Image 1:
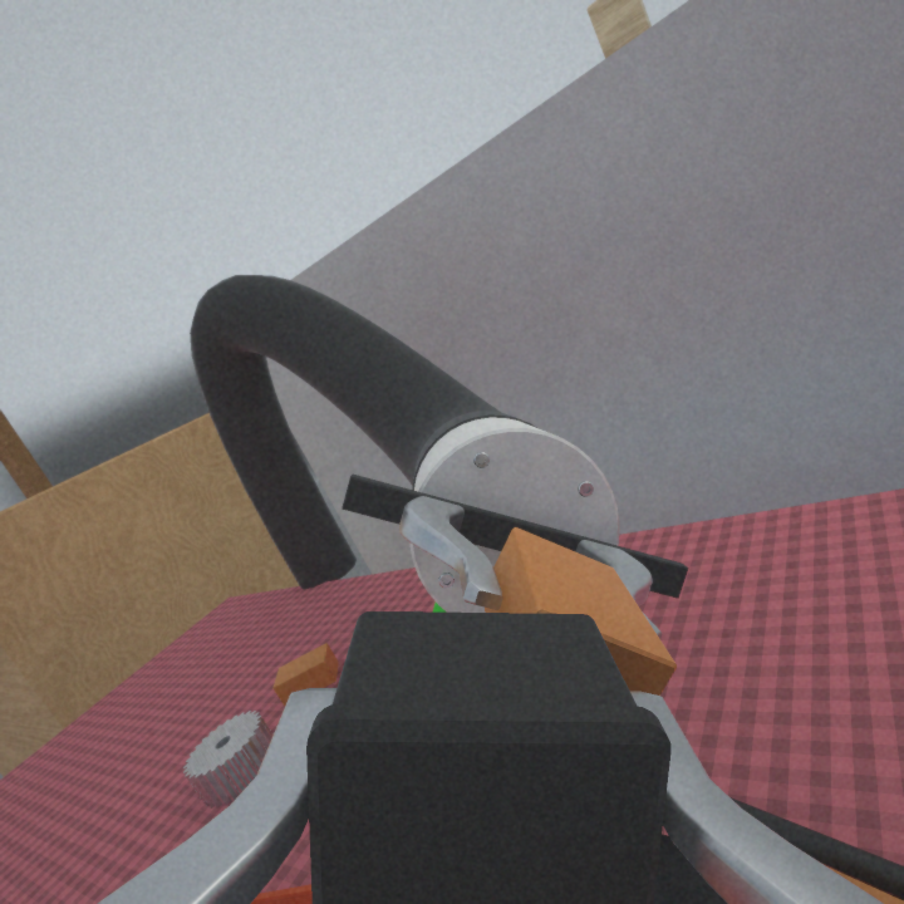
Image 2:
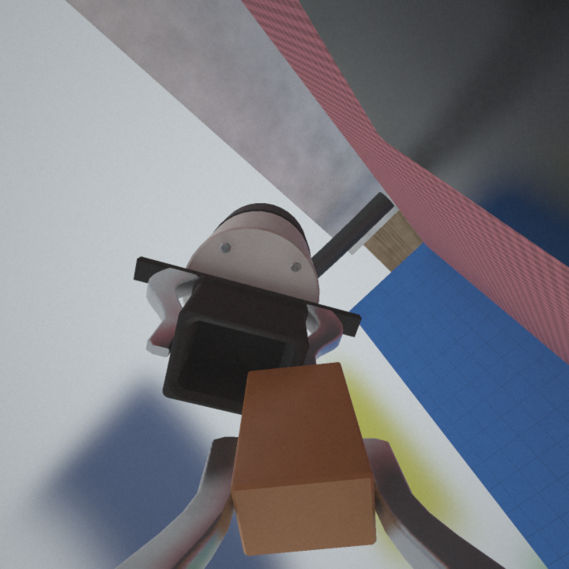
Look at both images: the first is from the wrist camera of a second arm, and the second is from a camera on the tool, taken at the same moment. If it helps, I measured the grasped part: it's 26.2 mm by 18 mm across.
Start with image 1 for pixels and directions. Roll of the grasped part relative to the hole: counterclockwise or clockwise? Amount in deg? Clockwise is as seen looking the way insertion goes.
counterclockwise, 23°

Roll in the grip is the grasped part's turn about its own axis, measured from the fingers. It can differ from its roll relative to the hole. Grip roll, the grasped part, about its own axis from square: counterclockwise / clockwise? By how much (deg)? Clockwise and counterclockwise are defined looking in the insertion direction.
counterclockwise, 8°

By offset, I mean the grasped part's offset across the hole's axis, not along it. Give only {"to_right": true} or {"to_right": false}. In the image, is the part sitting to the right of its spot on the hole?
{"to_right": true}

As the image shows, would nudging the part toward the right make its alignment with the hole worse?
Yes

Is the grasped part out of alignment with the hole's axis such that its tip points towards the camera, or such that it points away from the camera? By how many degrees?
away, 1°

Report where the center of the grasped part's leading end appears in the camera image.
(586, 682)

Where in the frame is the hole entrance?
(474, 694)

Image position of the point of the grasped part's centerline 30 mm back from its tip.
(554, 598)

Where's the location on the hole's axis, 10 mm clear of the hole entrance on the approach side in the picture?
(471, 660)

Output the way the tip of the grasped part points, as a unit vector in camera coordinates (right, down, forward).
[0.01, 0.23, -0.97]

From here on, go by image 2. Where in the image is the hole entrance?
(234, 369)

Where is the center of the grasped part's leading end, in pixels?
(297, 392)

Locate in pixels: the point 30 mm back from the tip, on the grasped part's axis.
(303, 477)

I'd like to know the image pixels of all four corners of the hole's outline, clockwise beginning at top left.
(189, 321), (297, 348), (275, 414), (173, 390)

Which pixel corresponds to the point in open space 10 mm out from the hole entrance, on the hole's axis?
(229, 389)

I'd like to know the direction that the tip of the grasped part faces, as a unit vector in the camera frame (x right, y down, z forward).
[-0.01, -0.32, 0.95]

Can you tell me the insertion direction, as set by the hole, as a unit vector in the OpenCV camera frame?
[-0.01, -0.31, 0.95]

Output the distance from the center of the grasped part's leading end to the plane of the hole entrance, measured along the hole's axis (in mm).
3.0 mm

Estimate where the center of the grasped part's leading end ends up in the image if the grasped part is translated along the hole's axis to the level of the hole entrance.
(296, 386)

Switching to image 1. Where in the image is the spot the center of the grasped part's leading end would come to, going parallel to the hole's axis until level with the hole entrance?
(590, 693)
